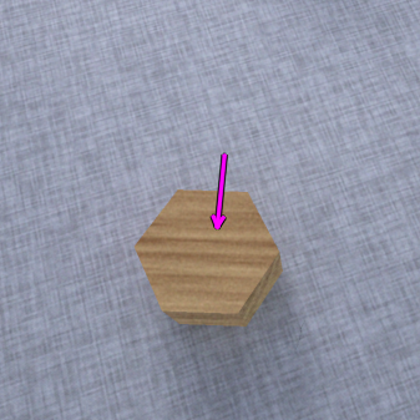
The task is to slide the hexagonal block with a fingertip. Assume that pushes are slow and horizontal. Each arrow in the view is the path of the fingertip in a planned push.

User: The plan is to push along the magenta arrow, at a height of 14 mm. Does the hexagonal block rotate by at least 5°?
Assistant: No.
